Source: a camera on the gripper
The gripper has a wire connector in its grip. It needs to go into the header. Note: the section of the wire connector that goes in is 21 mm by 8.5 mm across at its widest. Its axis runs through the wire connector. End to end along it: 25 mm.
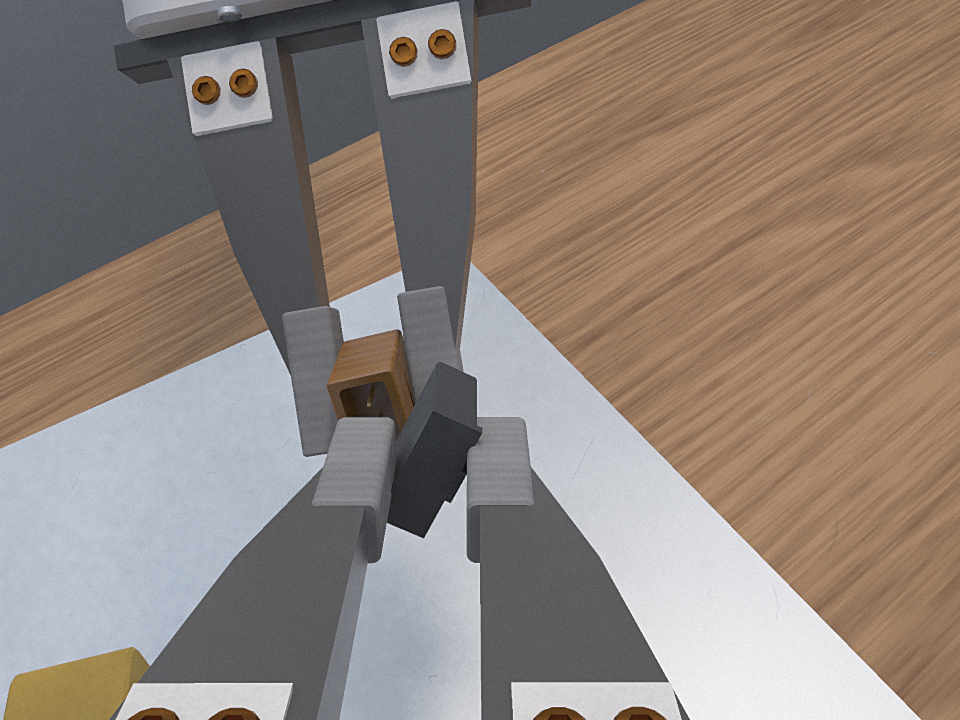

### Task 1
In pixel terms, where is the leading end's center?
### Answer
[434, 414]

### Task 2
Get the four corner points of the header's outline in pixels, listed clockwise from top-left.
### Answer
[337, 390], [384, 379], [414, 478], [369, 488]

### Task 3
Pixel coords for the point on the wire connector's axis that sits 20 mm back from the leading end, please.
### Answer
[429, 463]

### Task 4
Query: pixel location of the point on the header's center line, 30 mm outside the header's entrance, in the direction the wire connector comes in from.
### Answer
[358, 516]

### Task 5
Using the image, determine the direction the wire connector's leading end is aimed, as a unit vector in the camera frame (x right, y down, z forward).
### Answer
[0.00, -0.36, 0.93]

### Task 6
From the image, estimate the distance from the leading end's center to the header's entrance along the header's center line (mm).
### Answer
0 mm

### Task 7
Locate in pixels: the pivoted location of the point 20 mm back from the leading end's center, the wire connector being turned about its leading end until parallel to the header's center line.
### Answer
[429, 463]

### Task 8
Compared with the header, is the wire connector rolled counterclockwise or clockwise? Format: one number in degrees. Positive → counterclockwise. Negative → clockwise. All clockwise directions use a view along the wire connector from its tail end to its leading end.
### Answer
-40

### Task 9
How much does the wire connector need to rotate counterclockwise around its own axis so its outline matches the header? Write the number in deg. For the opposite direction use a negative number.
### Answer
40

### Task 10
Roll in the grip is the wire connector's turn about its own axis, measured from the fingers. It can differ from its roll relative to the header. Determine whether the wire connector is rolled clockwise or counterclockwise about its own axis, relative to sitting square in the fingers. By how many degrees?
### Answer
clockwise, 27 deg

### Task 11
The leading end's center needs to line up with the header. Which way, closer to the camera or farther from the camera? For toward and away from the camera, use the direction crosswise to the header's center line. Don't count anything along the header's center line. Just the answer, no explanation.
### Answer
farther

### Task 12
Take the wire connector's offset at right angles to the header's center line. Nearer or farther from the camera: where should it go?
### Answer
farther

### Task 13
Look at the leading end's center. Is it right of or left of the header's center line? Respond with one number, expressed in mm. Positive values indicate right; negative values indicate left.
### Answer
10

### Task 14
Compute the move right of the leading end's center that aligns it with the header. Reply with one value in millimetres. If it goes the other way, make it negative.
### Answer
-10
